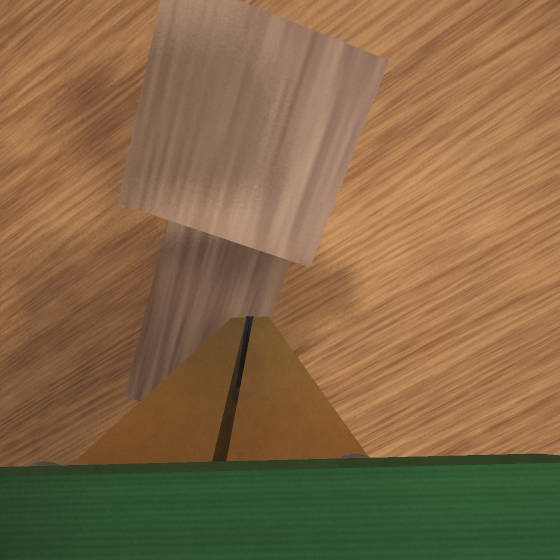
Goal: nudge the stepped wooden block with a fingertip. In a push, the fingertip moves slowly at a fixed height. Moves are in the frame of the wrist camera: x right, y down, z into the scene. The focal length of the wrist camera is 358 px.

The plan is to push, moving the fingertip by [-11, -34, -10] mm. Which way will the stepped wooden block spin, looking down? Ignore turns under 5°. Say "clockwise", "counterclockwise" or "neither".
neither

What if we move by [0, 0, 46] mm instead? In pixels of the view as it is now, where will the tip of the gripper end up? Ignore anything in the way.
[259, 310]
